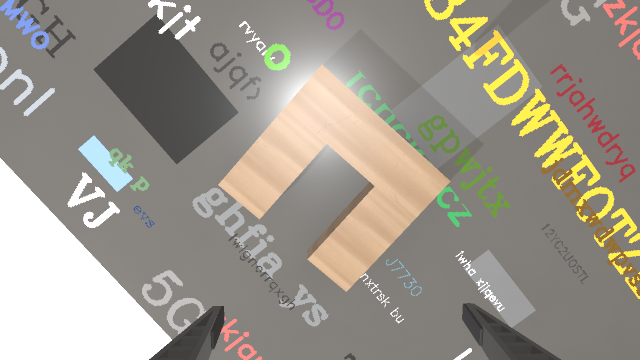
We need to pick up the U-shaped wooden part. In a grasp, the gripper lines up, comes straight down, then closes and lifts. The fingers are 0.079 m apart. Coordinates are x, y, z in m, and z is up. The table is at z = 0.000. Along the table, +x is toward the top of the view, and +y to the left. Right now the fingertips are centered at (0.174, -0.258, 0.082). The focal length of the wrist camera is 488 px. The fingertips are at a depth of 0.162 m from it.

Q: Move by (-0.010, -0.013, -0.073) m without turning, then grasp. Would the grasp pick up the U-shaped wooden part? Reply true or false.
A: false

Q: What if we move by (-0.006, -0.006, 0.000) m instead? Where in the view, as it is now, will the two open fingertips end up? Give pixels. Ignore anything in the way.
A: (242, 329) and (478, 326)

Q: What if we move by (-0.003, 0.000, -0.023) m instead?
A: (235, 293) and (443, 291)

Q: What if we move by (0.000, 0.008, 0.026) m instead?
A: (179, 355) and (461, 352)

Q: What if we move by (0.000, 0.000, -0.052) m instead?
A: (245, 259) and (426, 258)

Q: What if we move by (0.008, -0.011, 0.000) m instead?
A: (257, 291) and (497, 289)

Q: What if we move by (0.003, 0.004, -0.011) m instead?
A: (218, 291) and (442, 288)

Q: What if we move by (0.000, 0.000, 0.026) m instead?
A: (207, 356) and (490, 353)
